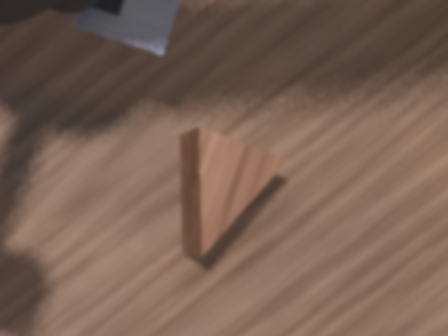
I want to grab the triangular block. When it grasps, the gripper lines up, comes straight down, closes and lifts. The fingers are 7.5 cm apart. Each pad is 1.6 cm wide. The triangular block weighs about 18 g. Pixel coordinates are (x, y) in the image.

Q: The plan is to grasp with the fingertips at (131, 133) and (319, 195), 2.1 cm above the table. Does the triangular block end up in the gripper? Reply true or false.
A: true
